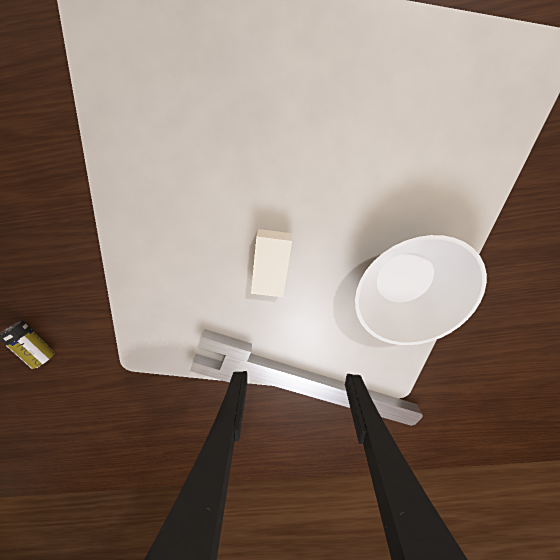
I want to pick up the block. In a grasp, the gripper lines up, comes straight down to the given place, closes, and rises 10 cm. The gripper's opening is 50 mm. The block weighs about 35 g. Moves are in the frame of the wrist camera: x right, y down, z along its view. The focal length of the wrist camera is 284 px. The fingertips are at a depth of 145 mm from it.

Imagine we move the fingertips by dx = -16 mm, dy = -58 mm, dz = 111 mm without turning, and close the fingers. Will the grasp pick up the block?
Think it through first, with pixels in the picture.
Open fingertips: (244, 270) and (299, 272)
Their height above the table: 29 mm
Way in: clear.
Between the pads: nothing. They close 8 mm short of it.
Answer: No
